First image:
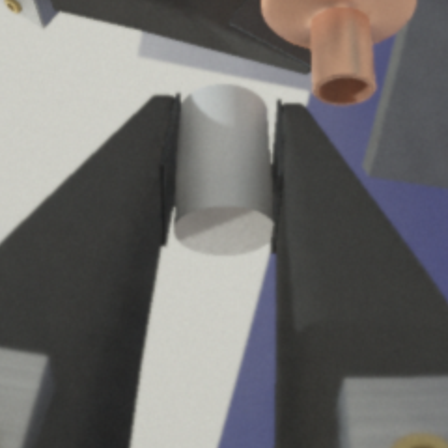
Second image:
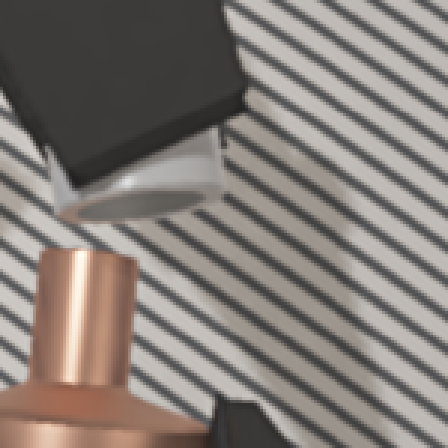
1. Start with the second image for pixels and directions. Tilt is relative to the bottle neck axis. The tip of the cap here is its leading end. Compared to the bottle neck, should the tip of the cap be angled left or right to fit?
Left.
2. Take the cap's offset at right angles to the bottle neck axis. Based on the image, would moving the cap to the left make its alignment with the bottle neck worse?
No
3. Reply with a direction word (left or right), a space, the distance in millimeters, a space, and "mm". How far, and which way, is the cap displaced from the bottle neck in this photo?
right 4.3 mm
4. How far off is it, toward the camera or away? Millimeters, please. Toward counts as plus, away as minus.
+19.4 mm
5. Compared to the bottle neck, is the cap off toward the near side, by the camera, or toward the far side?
Toward the near side, 19.4 mm.
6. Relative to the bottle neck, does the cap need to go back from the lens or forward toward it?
Back from the lens, 19.4 mm.
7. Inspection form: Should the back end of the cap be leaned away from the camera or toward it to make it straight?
The back end should be leaned 3° toward the camera.
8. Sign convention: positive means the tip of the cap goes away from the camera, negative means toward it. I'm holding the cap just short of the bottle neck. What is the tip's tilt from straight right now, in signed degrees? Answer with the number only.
-3
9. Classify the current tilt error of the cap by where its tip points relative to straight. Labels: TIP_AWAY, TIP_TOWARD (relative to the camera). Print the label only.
TIP_TOWARD
